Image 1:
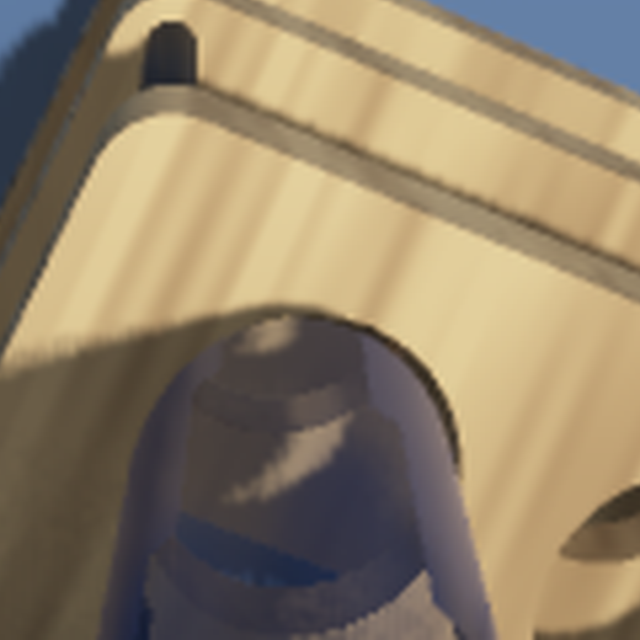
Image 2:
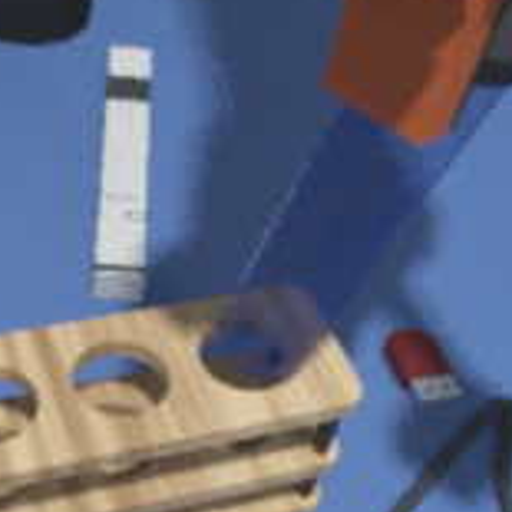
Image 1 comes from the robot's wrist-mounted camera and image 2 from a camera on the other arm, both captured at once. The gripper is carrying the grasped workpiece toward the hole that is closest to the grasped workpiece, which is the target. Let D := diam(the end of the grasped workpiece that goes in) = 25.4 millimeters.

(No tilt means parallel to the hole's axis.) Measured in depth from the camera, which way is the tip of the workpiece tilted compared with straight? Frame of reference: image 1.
Away from the camera

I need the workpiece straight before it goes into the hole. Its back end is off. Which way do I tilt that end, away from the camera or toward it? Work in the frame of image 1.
Away from the camera.

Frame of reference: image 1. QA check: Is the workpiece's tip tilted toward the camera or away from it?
The tip is tilted 13° away from the camera.

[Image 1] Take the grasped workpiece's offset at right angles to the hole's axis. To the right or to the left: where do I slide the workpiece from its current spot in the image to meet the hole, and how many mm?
To the right, 1 mm

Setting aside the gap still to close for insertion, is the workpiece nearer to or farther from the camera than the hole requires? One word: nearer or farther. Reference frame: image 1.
nearer

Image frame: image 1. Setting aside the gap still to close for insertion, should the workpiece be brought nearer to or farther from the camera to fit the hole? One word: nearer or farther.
farther
